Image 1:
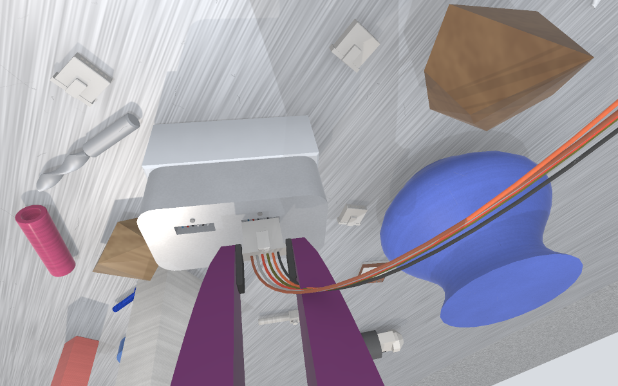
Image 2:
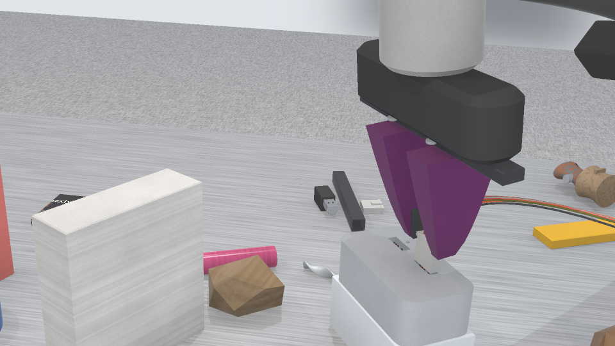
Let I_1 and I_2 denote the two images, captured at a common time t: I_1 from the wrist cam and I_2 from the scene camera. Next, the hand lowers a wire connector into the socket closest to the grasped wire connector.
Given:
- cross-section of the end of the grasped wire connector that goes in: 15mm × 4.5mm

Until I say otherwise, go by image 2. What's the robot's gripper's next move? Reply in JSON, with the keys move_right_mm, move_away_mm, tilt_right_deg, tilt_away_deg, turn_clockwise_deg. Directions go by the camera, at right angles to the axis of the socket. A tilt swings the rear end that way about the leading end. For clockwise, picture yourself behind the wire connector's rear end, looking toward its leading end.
{"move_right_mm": 0.1, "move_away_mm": -0.1, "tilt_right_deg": -1, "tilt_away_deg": 2, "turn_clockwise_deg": 0}
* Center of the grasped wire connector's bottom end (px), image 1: x=260, y=222
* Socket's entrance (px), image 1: x=260, y=222
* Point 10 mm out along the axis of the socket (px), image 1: x=262, y=241
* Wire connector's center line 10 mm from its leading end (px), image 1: x=263, y=242
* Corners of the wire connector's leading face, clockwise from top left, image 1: x=241, y=221, x=278, y=216, x=278, y=223, x=242, y=228
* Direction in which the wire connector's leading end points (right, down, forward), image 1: [-0.20, -0.69, 0.69]
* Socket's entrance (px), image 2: x=425, y=266
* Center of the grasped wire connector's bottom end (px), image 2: x=425, y=265
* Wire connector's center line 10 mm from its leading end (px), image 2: x=428, y=248
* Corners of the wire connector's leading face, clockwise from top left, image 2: x=414, y=259, x=421, y=257, x=437, y=272, x=429, y=274
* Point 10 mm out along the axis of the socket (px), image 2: x=427, y=249
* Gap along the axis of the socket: 0.4 mm
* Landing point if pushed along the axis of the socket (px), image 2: x=425, y=266
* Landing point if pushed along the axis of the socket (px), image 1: x=260, y=222
